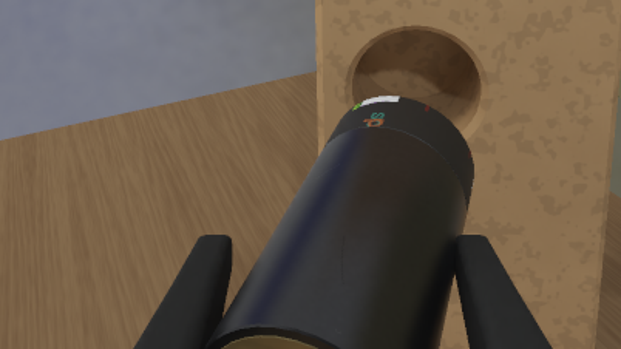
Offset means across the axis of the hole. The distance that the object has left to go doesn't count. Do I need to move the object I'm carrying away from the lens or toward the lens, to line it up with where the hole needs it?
I need to move it toward the lens.
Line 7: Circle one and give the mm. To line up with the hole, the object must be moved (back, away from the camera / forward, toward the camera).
Forward, toward the camera, 3.1 mm
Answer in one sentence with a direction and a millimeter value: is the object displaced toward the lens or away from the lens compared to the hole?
It is displaced 3.1 mm away from the lens.
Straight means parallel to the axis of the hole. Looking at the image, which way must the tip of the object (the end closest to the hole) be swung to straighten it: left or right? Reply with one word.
left
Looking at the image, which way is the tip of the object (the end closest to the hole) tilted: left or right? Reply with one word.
right
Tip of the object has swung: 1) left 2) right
2
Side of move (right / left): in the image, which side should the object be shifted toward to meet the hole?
Right
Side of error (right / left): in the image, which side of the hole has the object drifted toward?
Left
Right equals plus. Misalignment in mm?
-3.1 mm
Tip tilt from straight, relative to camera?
2° toward the camera.
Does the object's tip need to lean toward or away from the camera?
It needs to lean away from the camera.
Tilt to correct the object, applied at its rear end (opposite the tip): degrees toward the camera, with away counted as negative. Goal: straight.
2°
